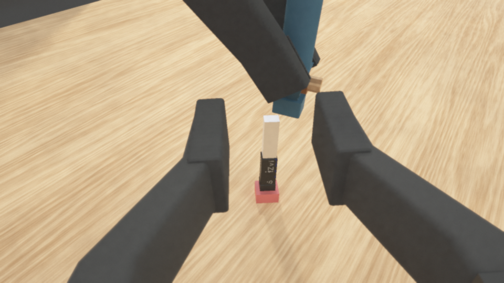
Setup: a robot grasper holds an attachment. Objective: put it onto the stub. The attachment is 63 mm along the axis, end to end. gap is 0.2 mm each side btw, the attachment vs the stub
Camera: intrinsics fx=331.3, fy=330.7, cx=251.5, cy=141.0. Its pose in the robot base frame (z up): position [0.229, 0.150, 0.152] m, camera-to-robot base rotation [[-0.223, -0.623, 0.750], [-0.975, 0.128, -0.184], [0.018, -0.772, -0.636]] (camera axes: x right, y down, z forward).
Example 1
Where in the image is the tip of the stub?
x=271, y=118
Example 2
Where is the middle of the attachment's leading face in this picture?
x=287, y=110
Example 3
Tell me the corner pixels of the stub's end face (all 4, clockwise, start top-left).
x=263, y=115, x=278, y=115, x=279, y=121, x=264, y=122
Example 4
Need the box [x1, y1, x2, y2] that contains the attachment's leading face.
[271, 101, 303, 119]
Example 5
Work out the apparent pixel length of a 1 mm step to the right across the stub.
2.0
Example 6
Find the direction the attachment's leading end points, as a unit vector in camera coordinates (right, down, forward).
[-0.06, 0.79, 0.62]
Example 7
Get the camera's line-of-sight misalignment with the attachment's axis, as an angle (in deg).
58
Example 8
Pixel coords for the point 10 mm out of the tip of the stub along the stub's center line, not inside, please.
x=272, y=101
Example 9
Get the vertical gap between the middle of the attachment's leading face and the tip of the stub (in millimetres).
9.9
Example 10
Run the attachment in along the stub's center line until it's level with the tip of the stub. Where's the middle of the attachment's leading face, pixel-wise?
x=286, y=127
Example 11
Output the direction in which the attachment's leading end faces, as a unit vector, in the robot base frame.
[-0.01, 0.05, -1.00]
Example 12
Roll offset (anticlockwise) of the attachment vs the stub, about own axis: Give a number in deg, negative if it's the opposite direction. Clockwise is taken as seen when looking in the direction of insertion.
-24
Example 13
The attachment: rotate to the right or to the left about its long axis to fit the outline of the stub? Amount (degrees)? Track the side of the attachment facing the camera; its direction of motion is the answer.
24 degrees right
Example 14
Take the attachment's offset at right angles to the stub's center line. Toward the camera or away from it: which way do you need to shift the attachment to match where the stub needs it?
Away
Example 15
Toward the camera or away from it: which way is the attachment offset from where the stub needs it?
Toward
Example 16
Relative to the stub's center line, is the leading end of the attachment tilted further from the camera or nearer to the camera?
nearer
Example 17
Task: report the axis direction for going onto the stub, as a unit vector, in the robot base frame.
[0.00, 0.00, -1.00]
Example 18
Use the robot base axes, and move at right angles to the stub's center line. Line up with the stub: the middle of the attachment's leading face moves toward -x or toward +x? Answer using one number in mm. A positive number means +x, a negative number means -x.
8.4
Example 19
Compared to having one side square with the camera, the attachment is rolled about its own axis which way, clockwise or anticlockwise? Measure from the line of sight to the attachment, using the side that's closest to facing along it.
clockwise
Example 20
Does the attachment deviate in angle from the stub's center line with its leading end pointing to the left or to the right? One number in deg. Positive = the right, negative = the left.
-2
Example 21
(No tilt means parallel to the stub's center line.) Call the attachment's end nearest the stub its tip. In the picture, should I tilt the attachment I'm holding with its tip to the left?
No
